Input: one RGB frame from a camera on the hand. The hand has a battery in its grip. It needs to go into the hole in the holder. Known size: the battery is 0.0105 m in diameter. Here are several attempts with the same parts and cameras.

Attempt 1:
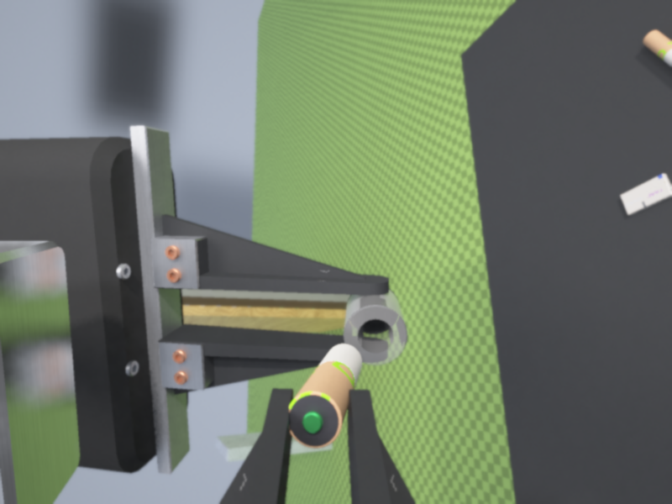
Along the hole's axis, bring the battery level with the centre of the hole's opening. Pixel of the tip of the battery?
(345, 352)

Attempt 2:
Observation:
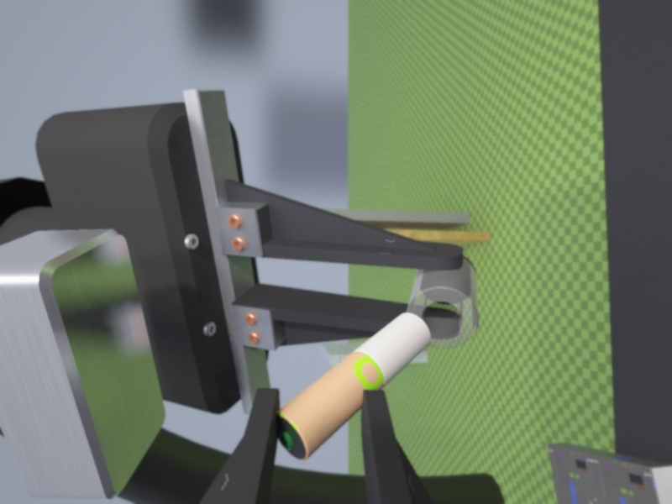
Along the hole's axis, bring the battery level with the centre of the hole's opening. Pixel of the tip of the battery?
(417, 316)

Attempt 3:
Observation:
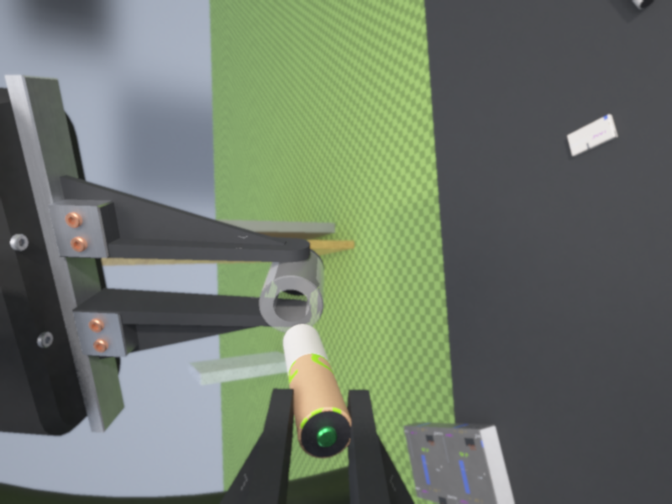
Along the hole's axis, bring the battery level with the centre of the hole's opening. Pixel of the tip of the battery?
(303, 326)

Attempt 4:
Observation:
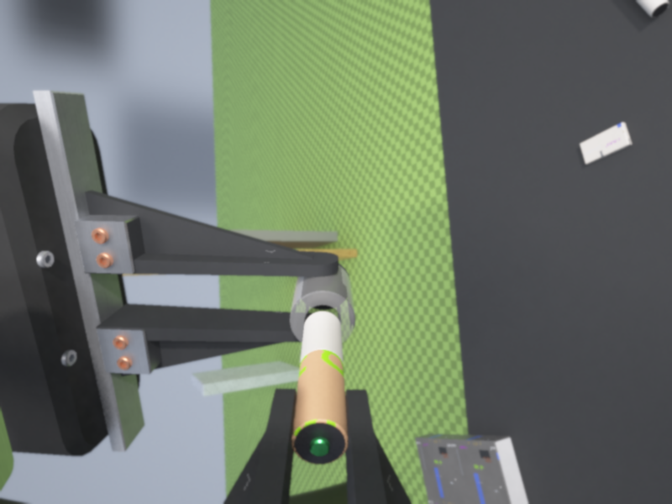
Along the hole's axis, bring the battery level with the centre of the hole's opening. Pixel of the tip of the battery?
(322, 321)

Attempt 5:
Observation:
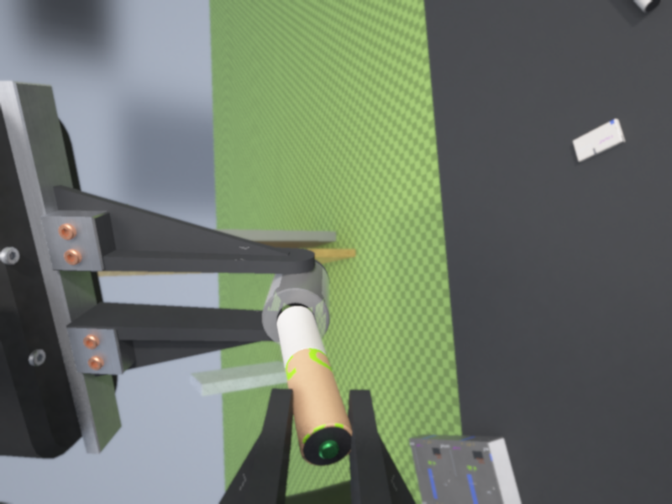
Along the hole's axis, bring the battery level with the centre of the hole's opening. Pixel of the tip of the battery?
(296, 320)

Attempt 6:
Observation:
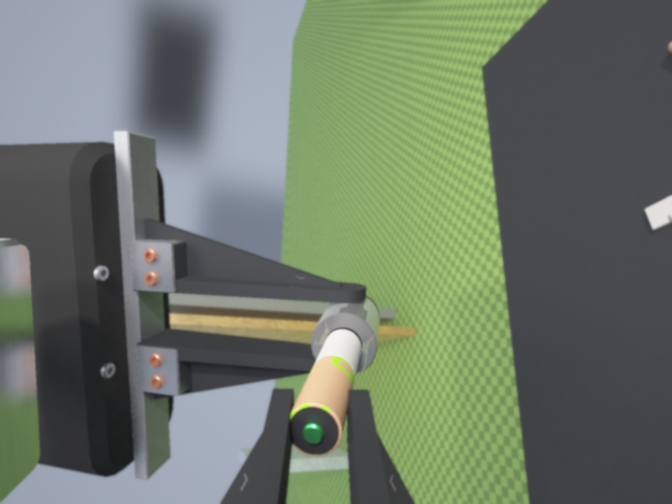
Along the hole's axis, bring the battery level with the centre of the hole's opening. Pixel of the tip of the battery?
(343, 345)

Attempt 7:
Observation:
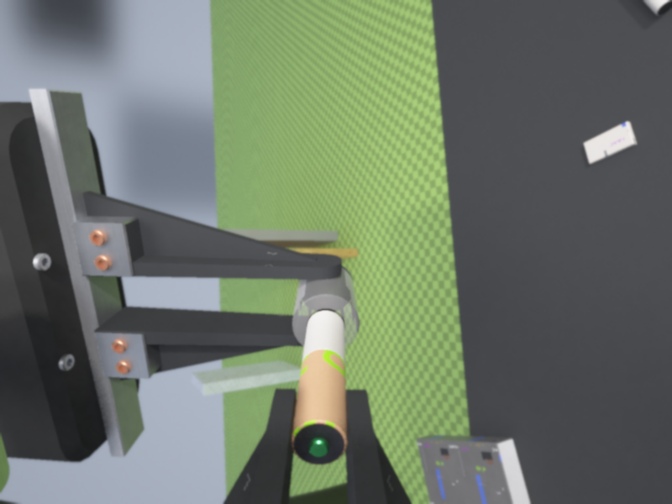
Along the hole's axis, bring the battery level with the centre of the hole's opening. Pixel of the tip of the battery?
(325, 325)
